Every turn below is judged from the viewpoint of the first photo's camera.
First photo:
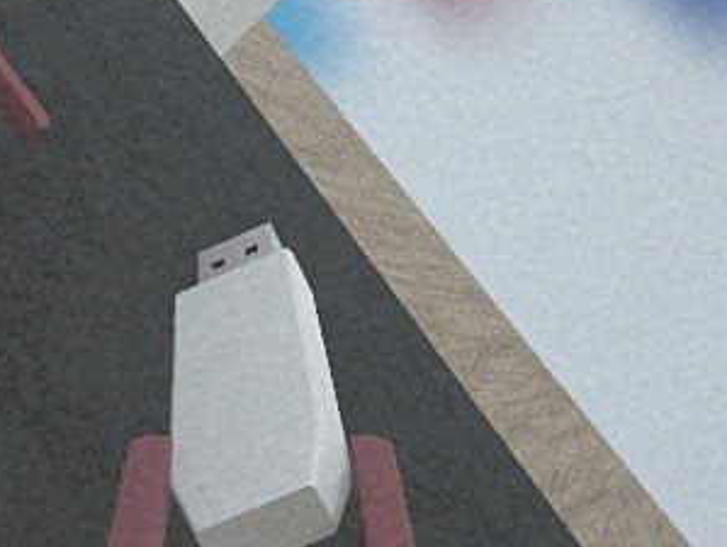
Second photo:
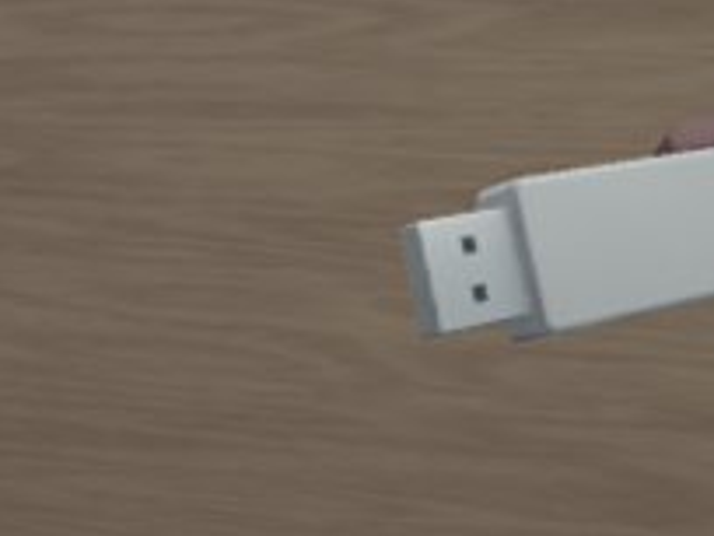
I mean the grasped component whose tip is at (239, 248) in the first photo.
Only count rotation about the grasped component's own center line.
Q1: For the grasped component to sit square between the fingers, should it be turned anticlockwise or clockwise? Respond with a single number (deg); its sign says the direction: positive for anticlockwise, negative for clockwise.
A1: -24
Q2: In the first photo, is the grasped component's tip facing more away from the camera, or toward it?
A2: Away
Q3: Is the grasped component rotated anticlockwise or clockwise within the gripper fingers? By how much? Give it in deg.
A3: Anticlockwise, 24°
